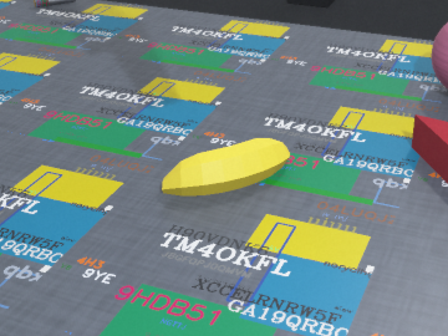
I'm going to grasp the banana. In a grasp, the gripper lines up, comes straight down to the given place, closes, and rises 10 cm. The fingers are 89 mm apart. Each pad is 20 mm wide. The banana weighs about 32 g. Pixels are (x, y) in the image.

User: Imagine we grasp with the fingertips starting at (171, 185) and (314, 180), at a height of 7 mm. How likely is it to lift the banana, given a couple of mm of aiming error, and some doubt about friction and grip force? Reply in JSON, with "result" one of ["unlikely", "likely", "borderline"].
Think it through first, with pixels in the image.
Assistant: Way in: a finger hits the banana at (170, 176).
Answer: {"result": "unlikely"}
